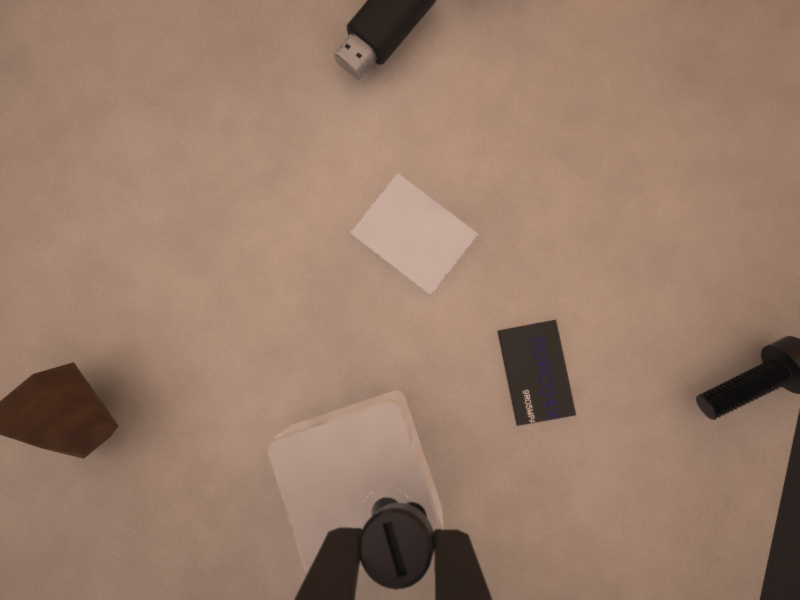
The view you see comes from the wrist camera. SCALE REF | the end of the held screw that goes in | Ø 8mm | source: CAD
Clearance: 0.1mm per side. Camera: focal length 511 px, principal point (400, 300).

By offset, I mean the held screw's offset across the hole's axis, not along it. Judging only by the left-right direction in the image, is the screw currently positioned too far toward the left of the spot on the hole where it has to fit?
No
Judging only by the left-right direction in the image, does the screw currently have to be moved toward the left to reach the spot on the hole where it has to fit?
Yes
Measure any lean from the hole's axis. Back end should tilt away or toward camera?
away
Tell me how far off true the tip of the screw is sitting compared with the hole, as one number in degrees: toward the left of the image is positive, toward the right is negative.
-6°
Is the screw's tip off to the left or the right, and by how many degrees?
The right, 6°
